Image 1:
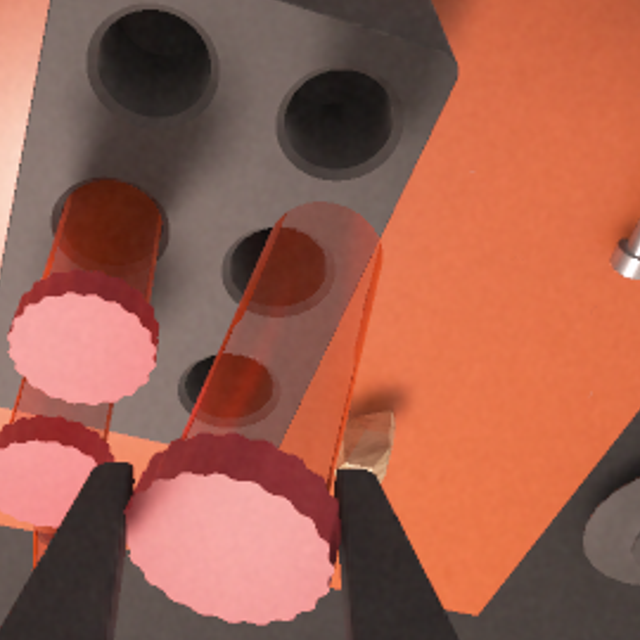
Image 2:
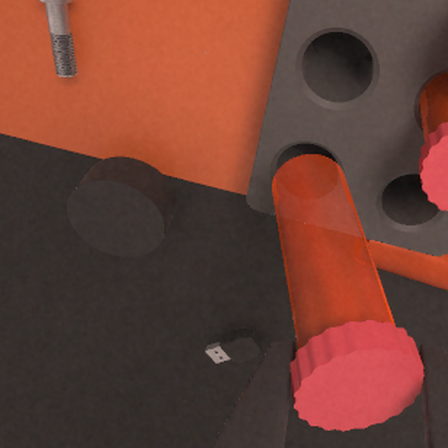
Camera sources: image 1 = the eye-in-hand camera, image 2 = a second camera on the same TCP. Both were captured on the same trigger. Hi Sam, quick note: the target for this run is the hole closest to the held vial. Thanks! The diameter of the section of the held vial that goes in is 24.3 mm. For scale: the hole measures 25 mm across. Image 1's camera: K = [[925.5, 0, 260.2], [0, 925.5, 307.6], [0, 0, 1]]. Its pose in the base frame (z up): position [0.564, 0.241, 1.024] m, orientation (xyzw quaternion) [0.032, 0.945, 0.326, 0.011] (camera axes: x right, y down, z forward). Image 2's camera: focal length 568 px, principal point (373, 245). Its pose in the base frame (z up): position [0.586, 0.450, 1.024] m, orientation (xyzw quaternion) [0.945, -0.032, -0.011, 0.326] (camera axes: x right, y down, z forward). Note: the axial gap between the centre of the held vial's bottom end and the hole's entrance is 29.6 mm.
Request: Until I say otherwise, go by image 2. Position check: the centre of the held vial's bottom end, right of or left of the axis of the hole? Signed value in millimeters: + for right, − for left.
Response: 1

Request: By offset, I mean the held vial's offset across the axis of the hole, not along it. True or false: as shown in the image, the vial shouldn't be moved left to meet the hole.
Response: False

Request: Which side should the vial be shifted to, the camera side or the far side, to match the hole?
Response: The far side, 15 mm.

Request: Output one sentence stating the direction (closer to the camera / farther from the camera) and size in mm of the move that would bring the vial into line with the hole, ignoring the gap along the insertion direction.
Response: Move it 15 mm farther from the camera.

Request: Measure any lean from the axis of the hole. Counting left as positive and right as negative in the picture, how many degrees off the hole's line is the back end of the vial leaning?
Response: -13°

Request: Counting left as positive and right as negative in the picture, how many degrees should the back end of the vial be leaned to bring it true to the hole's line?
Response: 13°
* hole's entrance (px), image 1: (339, 125)
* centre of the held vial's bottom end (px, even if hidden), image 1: (325, 250)
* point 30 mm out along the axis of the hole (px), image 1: (349, 194)
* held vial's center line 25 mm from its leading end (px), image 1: (303, 318)
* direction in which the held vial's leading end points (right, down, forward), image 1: [0.22, -0.56, 0.80]
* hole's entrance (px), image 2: (307, 174)
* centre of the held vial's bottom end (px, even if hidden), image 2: (308, 184)
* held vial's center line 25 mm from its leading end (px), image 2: (320, 231)
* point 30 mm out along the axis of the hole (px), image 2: (299, 219)
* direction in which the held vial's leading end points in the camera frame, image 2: [-0.23, -0.64, 0.73]
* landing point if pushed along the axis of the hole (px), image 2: (315, 141)
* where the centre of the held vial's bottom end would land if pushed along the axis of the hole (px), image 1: (318, 179)
